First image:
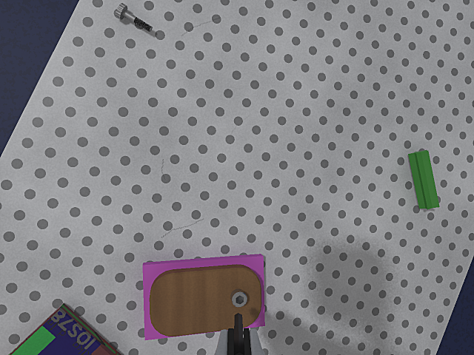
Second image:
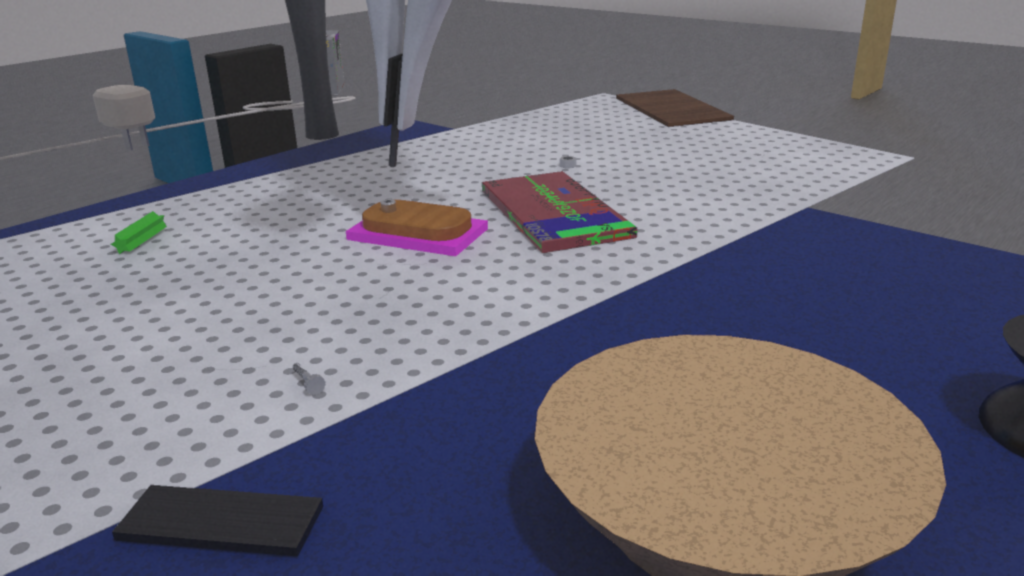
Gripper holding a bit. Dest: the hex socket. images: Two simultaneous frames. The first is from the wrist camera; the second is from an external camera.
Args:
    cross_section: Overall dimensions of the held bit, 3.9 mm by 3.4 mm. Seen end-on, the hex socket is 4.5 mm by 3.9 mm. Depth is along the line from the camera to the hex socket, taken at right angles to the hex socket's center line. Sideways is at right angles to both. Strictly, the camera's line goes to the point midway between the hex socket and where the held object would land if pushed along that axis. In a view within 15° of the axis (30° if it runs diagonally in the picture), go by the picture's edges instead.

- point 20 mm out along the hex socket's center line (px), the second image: x=384, y=163
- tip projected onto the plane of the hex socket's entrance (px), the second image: x=395, y=202

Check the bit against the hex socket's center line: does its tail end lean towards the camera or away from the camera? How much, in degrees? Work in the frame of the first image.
5 degrees towards

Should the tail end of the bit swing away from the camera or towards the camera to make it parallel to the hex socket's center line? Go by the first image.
away
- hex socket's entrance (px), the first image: x=239, y=299
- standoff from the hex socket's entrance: 19 mm
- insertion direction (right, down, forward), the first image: [-0.20, -0.01, 0.98]
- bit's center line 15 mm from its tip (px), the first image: x=238, y=334
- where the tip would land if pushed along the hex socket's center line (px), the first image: x=230, y=300
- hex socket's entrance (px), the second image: x=388, y=201
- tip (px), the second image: x=392, y=166

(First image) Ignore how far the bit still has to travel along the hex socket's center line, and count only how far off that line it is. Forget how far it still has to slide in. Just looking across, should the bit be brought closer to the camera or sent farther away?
farther away

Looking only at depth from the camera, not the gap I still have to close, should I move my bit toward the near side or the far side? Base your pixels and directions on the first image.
Toward the far side.

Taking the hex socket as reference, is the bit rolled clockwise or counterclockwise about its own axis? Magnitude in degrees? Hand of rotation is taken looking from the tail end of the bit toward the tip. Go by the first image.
Unclear from this view: somewhere between 26 degrees clockwise and 4 degrees counterclockwise. A closer look or another angle would help.
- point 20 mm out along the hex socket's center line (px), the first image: x=249, y=317

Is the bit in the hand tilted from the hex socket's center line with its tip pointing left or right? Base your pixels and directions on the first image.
right

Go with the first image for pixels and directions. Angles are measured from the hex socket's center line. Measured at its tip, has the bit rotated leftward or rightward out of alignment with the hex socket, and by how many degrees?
Rightward, 10°
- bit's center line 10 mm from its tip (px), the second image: x=393, y=147
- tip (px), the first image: x=238, y=317

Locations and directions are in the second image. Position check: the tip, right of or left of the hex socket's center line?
right

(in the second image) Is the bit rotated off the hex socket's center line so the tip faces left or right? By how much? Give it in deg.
9 degrees left

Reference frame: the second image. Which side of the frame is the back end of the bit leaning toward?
Right
